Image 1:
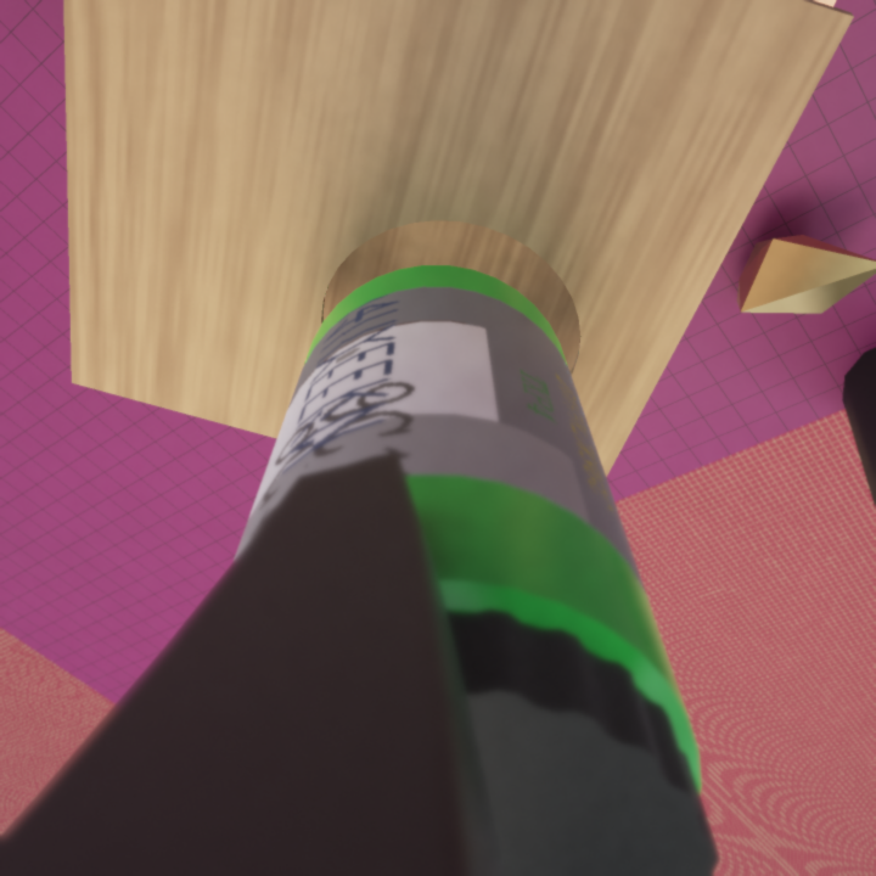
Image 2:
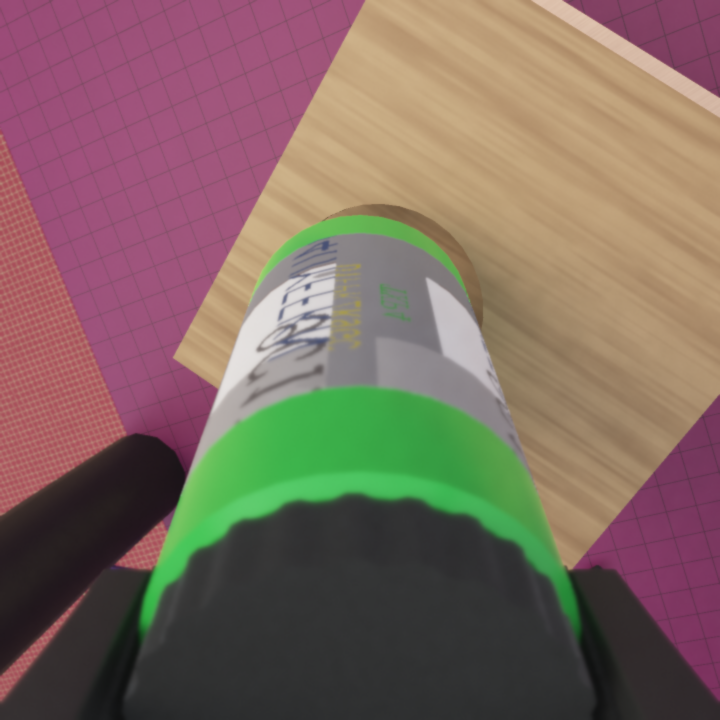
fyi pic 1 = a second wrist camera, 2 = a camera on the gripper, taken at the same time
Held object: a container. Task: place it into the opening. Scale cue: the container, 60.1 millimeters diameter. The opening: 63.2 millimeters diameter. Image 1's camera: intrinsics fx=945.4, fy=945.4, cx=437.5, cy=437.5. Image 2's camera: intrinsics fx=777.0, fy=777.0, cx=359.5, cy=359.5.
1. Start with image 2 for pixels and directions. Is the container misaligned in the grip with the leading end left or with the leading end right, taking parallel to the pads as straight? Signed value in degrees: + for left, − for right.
0
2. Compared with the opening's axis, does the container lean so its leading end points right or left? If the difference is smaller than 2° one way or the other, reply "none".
left
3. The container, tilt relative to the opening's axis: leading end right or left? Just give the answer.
left
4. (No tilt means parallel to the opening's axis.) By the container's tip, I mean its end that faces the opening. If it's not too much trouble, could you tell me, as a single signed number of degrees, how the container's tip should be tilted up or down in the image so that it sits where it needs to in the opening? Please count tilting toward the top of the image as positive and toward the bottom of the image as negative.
-11°
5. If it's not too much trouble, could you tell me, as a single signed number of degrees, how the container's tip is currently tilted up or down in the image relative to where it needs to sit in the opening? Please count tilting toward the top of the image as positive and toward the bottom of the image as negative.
+11°
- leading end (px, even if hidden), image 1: [435, 391]
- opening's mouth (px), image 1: [449, 337]
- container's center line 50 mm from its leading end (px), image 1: [435, 498]
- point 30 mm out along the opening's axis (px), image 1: [433, 417]
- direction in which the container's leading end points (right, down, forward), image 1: [0.00, -0.43, 0.90]
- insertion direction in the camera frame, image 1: [0.13, -0.66, 0.74]
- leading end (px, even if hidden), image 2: [360, 319]
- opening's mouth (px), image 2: [377, 310]
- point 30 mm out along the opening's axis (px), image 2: [353, 330]
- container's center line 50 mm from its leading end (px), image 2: [360, 407]
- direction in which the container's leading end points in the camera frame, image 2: [0.00, -0.43, 0.90]
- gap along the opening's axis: 20.1 mm
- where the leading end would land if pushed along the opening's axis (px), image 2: [375, 307]
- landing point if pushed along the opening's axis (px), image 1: [446, 340]
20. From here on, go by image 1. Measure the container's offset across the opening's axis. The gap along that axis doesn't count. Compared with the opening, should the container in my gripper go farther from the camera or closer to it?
It should go closer to the camera.
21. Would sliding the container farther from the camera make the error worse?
Yes
